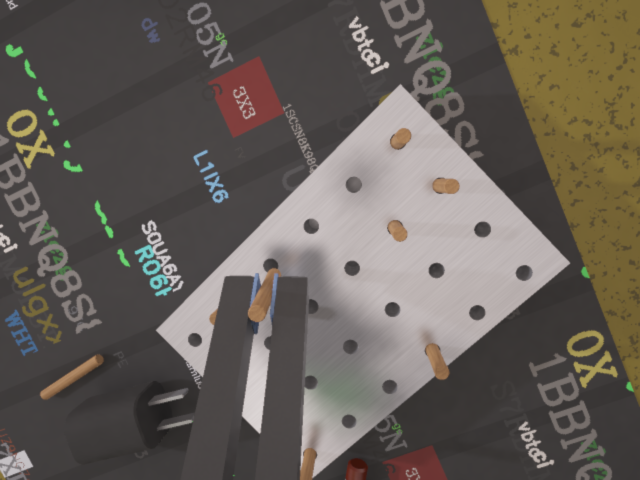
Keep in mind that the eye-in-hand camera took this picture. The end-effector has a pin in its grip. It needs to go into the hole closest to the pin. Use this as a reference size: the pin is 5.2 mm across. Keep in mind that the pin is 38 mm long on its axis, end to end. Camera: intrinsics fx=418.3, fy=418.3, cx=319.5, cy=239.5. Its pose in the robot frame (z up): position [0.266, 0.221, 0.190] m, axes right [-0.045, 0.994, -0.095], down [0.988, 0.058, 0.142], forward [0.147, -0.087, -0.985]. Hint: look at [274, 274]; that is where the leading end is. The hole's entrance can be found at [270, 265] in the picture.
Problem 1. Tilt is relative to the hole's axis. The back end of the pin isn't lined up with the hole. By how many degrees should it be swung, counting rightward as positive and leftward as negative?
-4°

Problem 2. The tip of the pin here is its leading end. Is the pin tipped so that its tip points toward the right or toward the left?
Its tip points toward the left.

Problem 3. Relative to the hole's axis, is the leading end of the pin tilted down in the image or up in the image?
up

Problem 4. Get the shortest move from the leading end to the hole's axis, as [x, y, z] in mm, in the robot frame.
[-0.5, -4.2, 0.0]

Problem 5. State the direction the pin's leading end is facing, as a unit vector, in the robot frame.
[-0.07, -0.07, -0.99]

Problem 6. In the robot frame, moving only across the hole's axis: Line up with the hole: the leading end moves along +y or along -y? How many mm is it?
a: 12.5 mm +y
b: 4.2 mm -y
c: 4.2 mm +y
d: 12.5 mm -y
b

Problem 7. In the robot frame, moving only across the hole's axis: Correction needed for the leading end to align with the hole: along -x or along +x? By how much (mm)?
0.5 mm -x
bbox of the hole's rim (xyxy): [263, 258, 278, 273]
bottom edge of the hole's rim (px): [270, 273]
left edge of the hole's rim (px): [263, 265]
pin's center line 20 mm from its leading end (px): [266, 292]
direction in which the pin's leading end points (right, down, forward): [0.03, -0.22, 0.98]
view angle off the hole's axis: 17 degrees
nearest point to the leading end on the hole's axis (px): [263, 272]
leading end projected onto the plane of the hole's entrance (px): [280, 267]
